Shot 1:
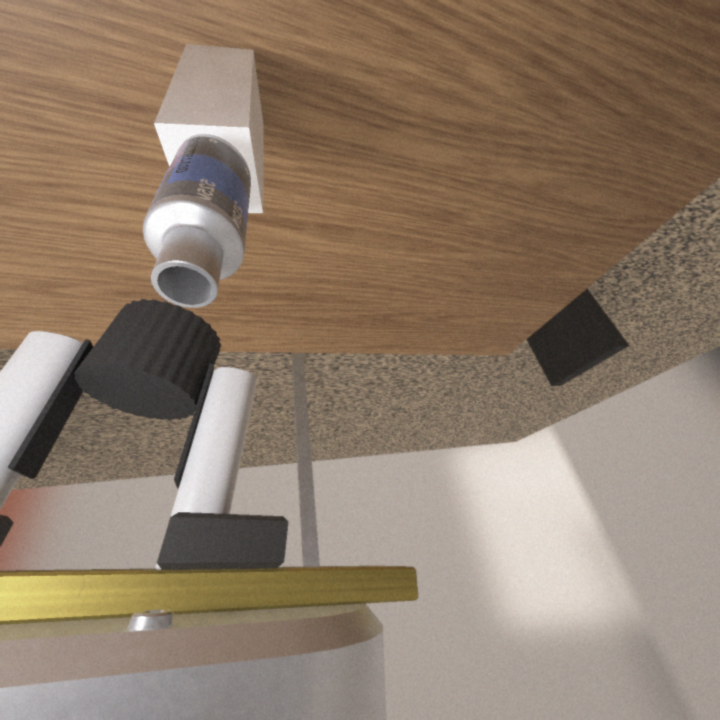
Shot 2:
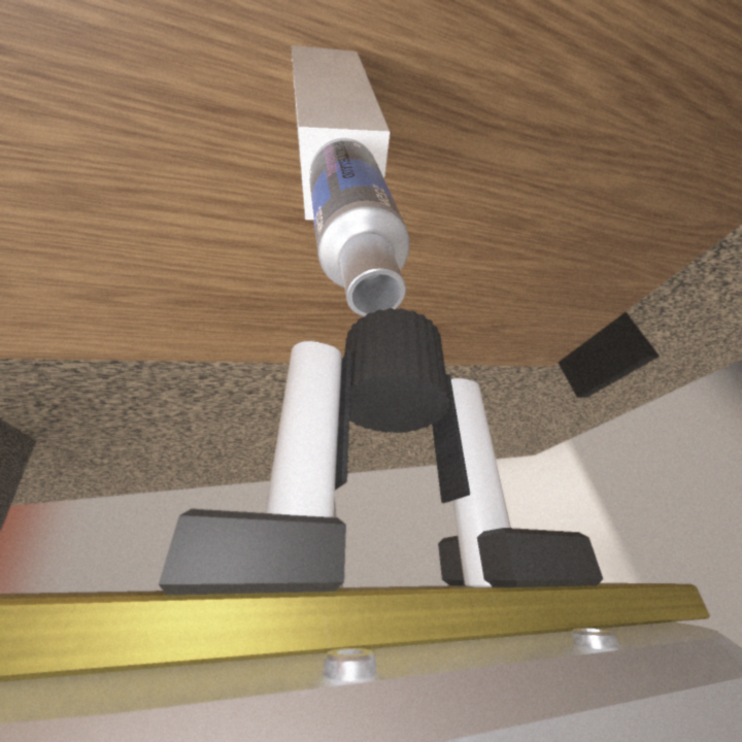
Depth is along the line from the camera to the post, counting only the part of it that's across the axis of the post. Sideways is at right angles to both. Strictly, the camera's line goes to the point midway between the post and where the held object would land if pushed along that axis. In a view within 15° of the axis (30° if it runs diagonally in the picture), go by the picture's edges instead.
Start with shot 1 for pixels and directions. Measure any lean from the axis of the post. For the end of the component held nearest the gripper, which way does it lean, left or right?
left
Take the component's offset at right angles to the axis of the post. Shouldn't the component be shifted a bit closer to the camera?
No
